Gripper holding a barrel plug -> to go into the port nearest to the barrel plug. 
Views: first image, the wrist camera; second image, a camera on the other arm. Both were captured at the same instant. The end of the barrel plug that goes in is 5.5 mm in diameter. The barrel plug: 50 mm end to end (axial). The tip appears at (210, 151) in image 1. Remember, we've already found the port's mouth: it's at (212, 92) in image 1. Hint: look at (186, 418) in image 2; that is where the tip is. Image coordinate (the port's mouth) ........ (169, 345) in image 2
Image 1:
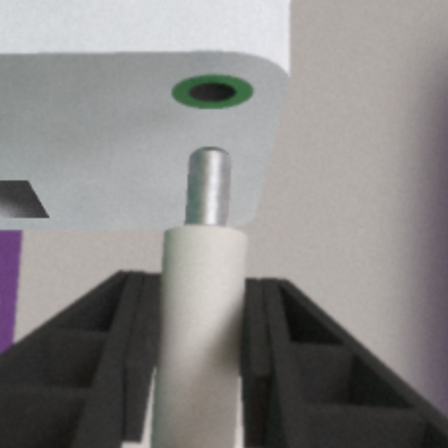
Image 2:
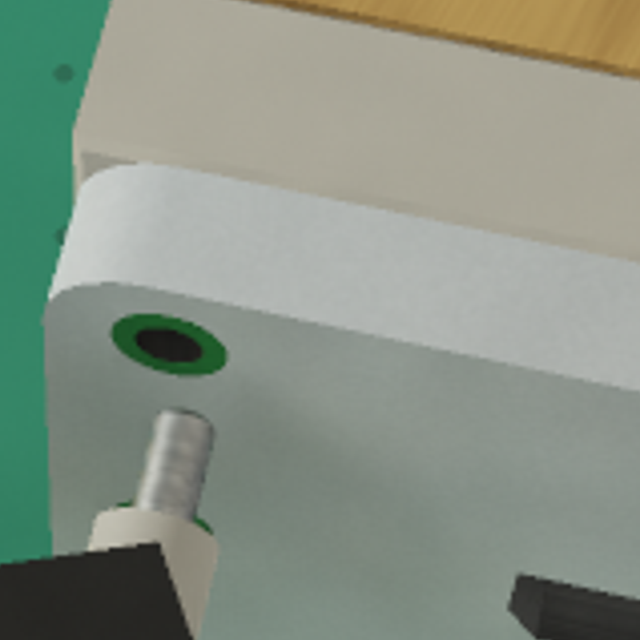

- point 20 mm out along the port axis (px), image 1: (210, 249)
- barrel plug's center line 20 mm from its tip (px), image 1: (201, 306)
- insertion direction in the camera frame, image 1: [0.02, -1.00, 0.08]
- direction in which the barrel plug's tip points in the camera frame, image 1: [0.07, -0.99, 0.08]
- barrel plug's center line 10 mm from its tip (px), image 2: (160, 524)
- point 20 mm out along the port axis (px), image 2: (114, 551)
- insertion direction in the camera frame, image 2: [0.23, -0.85, 0.47]
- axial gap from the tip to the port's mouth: 7 mm
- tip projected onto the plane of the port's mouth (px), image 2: (203, 352)
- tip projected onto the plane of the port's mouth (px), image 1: (211, 102)

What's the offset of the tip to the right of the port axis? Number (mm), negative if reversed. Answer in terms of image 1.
0

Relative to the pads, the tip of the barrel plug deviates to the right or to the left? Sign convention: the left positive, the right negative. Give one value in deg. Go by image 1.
0

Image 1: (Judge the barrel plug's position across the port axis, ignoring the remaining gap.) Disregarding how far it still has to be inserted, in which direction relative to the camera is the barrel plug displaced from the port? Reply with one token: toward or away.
away

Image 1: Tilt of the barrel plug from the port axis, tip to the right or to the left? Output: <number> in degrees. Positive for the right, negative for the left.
3

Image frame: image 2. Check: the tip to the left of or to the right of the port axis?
right

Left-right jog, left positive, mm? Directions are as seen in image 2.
3 mm
